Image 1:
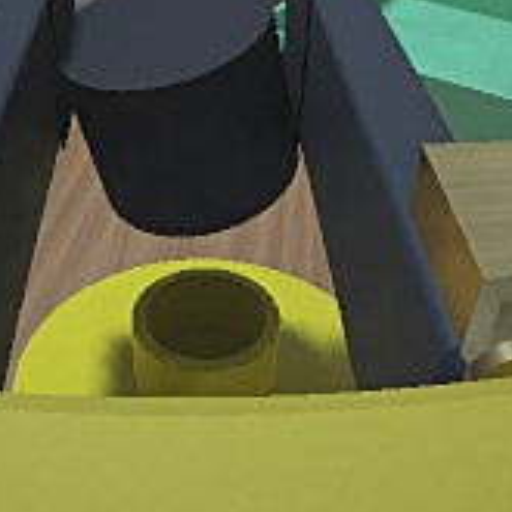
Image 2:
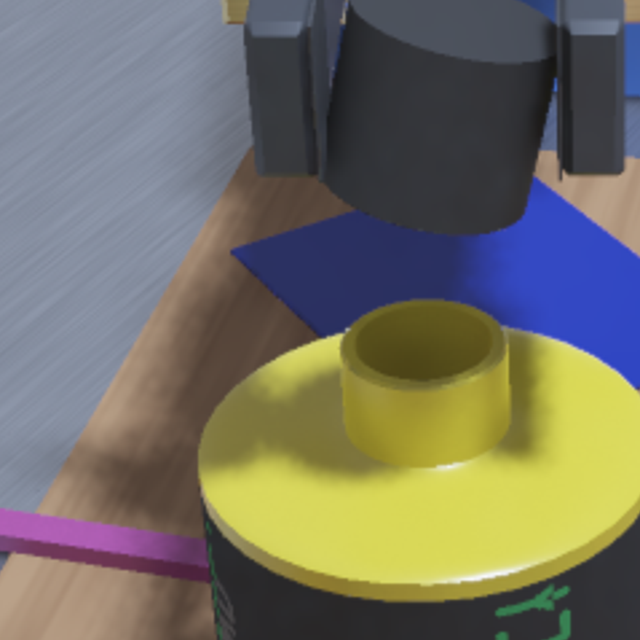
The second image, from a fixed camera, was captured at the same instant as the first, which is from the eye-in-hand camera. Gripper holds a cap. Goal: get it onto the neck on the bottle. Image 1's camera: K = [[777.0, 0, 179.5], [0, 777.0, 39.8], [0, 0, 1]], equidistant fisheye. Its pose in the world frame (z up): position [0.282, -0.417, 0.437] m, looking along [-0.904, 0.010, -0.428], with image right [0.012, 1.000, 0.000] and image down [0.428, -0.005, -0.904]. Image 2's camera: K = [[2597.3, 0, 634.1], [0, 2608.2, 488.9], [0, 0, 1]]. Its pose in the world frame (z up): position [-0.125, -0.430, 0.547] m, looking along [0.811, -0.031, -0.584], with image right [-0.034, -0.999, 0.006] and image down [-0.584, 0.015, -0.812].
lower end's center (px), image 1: [201, 166]
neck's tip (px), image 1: [206, 314]
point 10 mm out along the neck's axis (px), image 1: [207, 270]
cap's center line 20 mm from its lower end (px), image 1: [169, 53]
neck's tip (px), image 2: [423, 342]
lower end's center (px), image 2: [422, 188]
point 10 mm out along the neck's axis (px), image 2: [420, 282]
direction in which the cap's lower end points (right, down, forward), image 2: [-0.23, 0.85, 0.48]
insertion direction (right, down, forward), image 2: [-0.01, 0.81, 0.58]
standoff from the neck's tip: 27.2 mm
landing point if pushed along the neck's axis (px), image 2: [430, 355]
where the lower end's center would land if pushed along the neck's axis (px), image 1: [198, 299]

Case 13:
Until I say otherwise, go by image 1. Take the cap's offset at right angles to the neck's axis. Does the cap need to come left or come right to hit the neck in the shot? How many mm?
Right, 1.2 mm

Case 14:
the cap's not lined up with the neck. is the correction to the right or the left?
to the right

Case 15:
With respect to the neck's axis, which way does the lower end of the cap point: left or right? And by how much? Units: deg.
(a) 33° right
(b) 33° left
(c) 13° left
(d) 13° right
d

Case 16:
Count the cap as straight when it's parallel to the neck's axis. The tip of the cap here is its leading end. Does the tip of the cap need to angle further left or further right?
Further left

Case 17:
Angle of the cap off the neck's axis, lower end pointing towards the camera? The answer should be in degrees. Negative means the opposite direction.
-7

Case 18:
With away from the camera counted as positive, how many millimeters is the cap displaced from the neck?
3.6 mm

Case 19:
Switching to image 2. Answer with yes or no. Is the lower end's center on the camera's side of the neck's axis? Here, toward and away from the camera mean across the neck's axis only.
yes

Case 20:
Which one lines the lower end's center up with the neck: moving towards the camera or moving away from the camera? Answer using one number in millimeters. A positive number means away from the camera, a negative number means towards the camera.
3.7

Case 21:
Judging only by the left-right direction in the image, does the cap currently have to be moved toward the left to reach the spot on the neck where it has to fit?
Yes

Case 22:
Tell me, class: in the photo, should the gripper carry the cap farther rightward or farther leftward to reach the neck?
It should carry it farther leftward.
